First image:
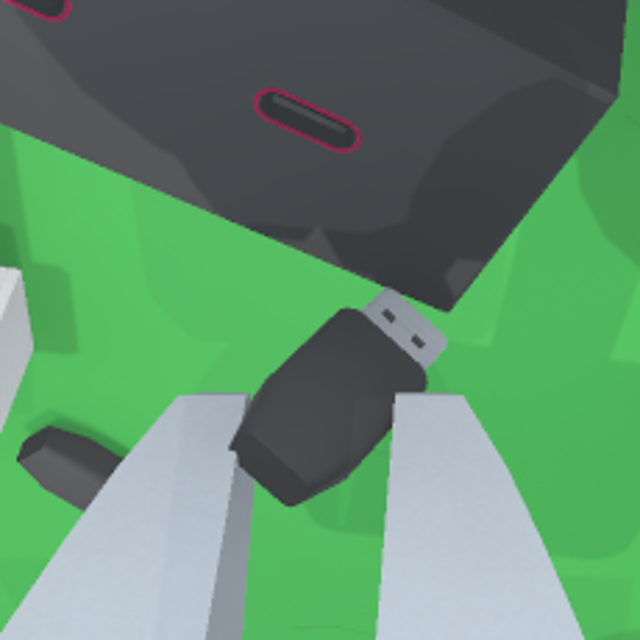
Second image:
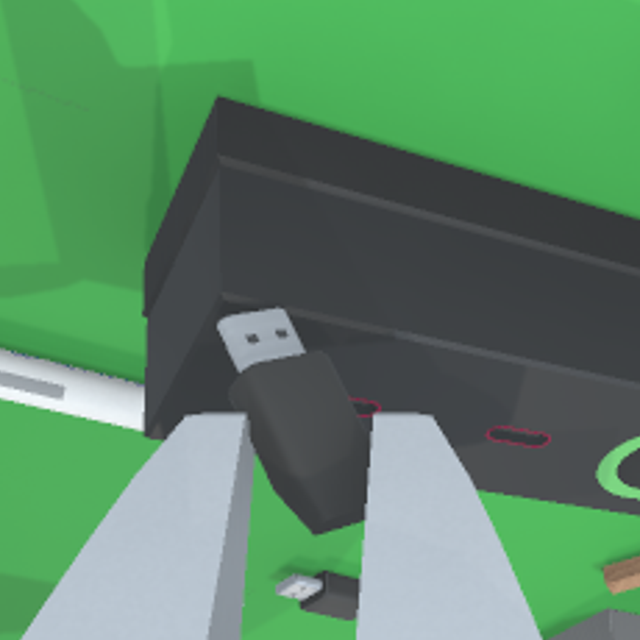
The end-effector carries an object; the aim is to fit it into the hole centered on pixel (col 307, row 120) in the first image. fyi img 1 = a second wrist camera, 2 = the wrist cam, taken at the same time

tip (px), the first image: [415, 318]
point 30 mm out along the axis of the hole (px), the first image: [231, 396]
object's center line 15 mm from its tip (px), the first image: [332, 403]
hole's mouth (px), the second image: [344, 404]
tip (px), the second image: [250, 316]
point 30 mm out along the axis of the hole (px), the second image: [357, 626]
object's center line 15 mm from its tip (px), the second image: [308, 435]
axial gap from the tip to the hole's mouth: 1.8 mm
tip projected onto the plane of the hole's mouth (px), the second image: [250, 303]
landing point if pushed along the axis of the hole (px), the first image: [417, 304]
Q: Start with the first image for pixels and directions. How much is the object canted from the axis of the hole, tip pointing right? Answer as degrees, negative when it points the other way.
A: +24
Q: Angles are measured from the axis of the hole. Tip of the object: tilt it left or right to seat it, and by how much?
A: Left by 24°
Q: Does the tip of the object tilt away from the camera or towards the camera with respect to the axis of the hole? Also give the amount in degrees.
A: 8 degrees away
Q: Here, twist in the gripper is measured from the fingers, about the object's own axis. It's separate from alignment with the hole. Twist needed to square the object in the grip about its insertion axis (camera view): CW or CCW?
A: CCW
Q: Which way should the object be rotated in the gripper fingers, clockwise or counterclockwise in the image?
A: Counterclockwise
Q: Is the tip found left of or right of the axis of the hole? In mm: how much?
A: 13.4 mm right
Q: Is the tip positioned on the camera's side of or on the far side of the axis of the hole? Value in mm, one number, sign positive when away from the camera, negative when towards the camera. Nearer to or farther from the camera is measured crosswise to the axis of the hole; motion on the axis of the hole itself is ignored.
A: +19.8
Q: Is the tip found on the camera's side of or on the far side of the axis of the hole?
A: far side
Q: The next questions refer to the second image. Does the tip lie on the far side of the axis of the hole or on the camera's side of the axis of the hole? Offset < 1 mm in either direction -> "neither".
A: camera's side
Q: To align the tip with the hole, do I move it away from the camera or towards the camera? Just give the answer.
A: away
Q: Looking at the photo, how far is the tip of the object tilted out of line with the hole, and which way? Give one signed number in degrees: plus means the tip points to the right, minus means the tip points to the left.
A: -22°
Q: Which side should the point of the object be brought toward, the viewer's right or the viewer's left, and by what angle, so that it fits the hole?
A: The viewer's right, 22°
